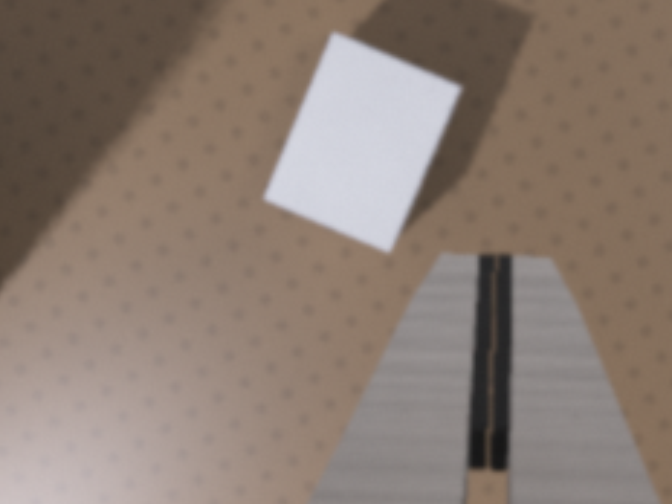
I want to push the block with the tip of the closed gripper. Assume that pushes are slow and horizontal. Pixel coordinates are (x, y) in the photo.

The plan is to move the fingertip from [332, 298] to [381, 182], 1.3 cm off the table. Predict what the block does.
It slides, and turns counterclockwise by about 25° (seen from above).
